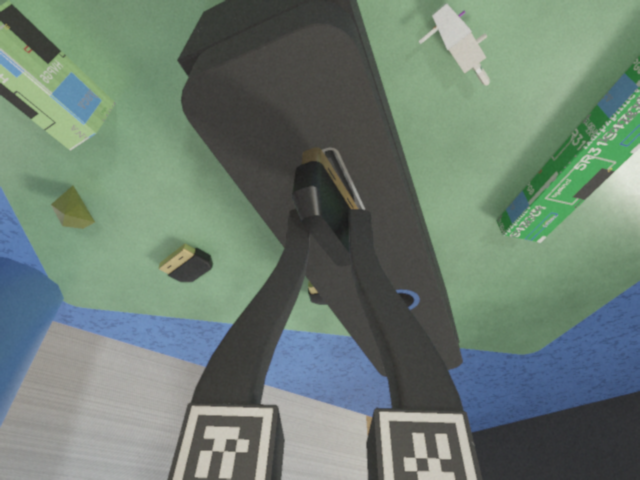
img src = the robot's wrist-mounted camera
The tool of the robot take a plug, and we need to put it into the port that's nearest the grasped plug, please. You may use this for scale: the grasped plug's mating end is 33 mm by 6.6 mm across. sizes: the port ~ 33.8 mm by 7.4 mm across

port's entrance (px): (341, 186)
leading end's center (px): (332, 184)
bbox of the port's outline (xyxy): [316, 150, 362, 217]
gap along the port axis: 0.78 cm
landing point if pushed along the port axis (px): (332, 169)
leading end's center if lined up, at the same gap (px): (341, 201)
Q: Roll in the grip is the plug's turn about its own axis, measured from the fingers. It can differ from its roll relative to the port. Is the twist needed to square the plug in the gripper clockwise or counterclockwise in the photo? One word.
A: clockwise
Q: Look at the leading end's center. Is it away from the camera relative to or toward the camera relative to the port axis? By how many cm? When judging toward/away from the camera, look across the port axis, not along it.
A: toward, 0.80 cm
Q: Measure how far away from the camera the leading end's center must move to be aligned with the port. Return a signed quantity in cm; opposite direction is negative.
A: 0.80
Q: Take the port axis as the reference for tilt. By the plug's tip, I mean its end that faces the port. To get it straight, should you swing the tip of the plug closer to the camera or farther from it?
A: farther
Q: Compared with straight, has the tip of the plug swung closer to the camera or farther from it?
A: closer
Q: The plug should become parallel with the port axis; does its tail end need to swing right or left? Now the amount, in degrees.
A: right, 3°
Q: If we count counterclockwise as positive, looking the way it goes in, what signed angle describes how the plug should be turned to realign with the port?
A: -4°
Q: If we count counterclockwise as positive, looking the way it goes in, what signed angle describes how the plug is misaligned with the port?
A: 4°
